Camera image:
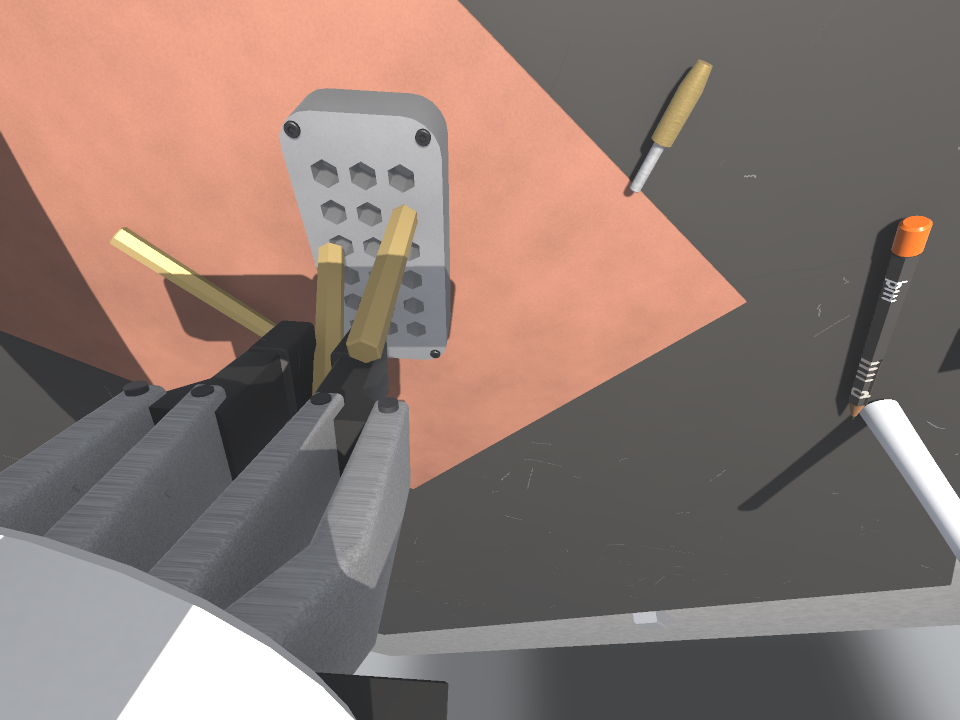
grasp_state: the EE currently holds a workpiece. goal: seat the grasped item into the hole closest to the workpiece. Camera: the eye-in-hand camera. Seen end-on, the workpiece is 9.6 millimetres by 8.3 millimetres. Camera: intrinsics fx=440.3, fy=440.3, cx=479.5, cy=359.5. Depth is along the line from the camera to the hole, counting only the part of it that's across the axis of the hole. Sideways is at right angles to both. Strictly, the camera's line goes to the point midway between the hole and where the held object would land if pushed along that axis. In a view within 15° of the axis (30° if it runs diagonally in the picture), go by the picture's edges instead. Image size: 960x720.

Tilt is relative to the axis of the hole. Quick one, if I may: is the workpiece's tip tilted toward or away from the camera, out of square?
Toward
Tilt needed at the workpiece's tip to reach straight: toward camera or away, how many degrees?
Away, 6.4°
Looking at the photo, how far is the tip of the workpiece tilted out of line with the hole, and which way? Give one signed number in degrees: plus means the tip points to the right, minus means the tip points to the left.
-16.6°
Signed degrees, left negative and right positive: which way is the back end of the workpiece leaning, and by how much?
+16.6°
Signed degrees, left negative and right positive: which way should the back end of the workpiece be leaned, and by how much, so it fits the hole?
-16.6°
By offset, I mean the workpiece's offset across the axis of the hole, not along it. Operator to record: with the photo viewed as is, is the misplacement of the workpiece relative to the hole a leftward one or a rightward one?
Leftward
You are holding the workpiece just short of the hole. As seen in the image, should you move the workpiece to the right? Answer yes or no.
Yes
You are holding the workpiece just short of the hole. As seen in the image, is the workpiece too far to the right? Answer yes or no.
No
